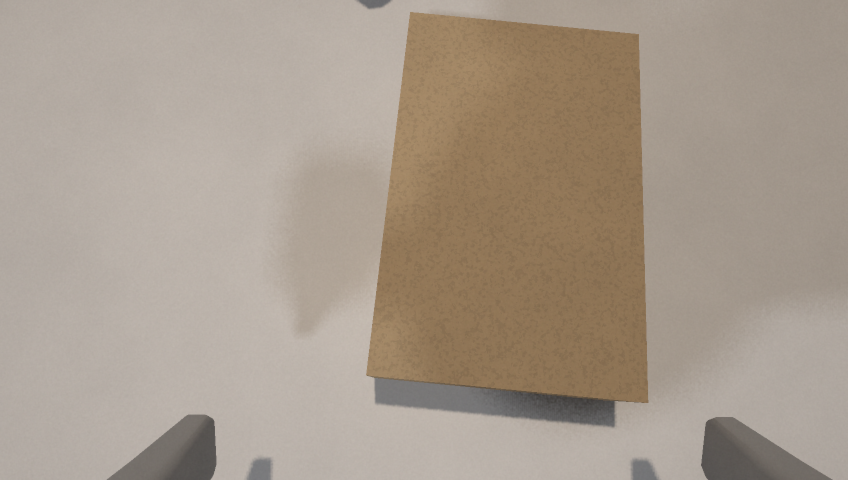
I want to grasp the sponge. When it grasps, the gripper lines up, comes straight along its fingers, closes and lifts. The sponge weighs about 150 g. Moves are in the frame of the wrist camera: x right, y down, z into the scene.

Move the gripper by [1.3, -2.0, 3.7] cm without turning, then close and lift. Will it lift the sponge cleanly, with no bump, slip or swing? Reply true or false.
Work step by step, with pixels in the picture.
Open fingertips: [323, 310] and [677, 313]
Their height above the table: 1.8 cm
Way in: clear.
The fingers overlap it by 1.5 cm from their tips.
Width at the pads: 6.6 cm
Once gripped, the pads press on it about 5° from head-on.
Weight: about 150 g
Center of mass: [506, 205]
The pads can hold that.
Answer: true

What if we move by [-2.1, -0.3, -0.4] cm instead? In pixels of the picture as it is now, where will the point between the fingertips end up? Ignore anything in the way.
[349, 438]

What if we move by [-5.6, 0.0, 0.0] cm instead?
[167, 443]

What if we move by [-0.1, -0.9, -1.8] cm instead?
[462, 430]

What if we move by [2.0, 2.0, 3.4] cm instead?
[530, 470]
